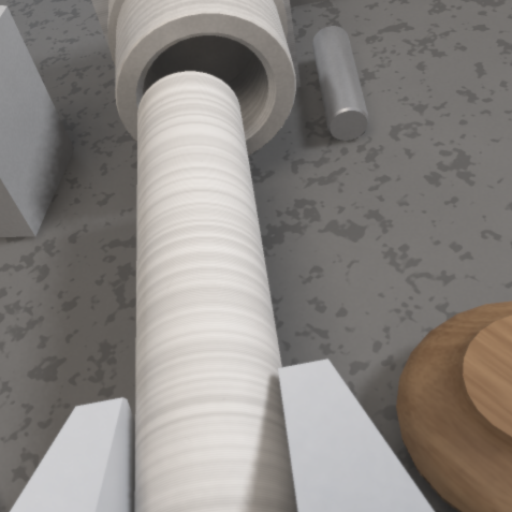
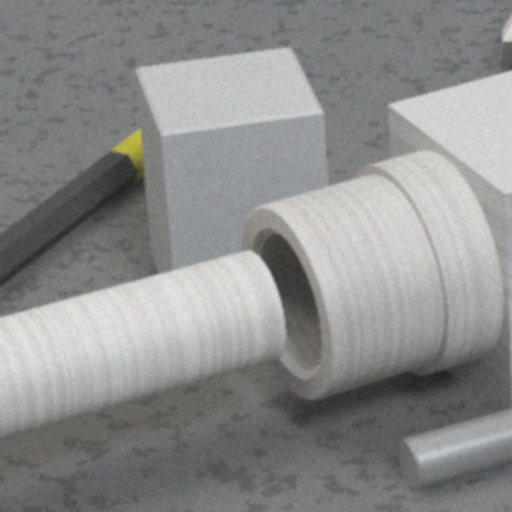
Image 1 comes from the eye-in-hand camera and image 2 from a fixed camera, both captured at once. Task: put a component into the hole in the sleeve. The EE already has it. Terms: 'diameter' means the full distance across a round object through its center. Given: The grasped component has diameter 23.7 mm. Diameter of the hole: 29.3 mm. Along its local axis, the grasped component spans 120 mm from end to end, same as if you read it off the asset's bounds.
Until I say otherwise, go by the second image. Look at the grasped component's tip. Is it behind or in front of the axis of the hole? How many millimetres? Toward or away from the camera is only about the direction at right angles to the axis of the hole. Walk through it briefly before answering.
The second image: tip at [260, 306], hole at [285, 303]
The first image: tip at [189, 116], hole at [206, 97]
Let g be the gap along the axis, d the offset away from the second image's camera, and s the offset downward in the second image
s ≈ -1.1 mm
In the second image it looks 5.1 mm out along the axis: 0.93 g + 0.36 d = 5.1
In the first image it looks -4.6 mm across the axis (right is positive): -0.8 d + 0.6 s = -4.6
Solving: g = 3.6 mm, d = 4.9 mm
Answer: behind, 4.9 mm
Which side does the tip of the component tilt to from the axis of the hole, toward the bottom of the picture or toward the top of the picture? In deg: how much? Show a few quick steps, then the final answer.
Tip at [260, 306]
50 mm back along its center line: [30, 370]
If it were straight, that would be at [32, 374]
The difference has a component of 4.0 px toward the top of the picture
At about 5.0 px/mm, that's 4.0 / 5.0 = 0.8 mm
Its tail end leans asin(0.8 / 50) = 1° that way, so its tip points toward the bottom of the picture
Answer: down, 1 degree
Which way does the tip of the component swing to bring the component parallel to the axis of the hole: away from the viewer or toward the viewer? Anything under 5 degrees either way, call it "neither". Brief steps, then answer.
If it were straight, the component would be seen about 69° from end-on
It's seen about 70° from end-on
Its tail end leans 70 - 69 = 1° away from the viewer, so its tip points toward the viewer
Answer: neither
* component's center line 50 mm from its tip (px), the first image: [201, 281]
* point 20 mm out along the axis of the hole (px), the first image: [214, 152]
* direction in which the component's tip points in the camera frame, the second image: [0.83, -0.22, 0.52]
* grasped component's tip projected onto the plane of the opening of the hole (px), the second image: [276, 301]
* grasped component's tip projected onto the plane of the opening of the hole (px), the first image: [188, 107]
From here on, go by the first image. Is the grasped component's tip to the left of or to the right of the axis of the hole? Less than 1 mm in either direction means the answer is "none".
left
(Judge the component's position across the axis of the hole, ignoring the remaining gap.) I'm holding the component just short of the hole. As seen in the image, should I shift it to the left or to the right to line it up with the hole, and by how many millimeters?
To the right, 4.5 mm
